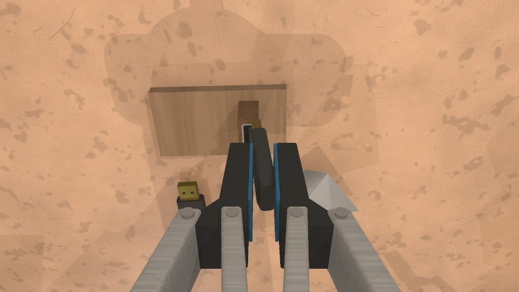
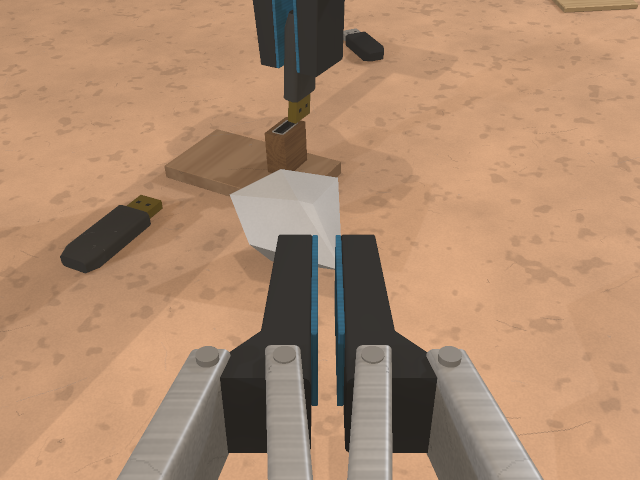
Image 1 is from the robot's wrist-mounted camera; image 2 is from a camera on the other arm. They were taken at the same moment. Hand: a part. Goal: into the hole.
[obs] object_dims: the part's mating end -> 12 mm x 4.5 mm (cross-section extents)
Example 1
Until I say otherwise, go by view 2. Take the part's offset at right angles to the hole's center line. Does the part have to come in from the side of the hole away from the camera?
Yes

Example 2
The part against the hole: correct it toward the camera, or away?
toward the camera

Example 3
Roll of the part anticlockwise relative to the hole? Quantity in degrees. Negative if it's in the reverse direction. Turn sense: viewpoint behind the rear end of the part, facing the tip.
-2

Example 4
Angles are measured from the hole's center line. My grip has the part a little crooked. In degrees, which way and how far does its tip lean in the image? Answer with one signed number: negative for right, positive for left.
4°

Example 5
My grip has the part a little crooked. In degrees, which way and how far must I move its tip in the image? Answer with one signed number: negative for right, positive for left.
-4°

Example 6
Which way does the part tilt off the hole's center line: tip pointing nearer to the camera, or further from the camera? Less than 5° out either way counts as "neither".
neither

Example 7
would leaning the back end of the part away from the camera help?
yes

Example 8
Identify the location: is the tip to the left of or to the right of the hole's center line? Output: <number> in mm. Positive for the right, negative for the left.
6.6

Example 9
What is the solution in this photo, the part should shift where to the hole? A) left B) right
A

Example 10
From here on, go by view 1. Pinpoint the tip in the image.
[256, 129]

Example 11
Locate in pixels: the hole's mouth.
[248, 135]

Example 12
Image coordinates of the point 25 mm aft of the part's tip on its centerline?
[260, 159]

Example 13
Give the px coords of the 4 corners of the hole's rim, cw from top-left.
[243, 125], [252, 125], [253, 145], [244, 145]

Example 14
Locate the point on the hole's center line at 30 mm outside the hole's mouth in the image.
[247, 171]

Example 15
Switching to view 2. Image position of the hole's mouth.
[285, 127]

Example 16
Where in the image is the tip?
[298, 117]

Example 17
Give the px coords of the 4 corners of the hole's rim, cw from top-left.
[273, 131], [287, 120], [296, 122], [282, 134]

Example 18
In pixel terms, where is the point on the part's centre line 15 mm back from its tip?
[299, 88]

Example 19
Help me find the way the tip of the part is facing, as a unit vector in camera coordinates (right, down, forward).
[-0.04, 0.77, 0.63]

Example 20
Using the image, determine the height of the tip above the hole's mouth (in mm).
3.2

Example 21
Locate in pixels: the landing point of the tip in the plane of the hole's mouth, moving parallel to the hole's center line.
[299, 123]

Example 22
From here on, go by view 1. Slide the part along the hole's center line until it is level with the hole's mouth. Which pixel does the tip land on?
[256, 125]

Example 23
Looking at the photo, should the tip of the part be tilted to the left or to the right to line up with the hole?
To the right.

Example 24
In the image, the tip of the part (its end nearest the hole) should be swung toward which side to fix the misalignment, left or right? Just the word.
right
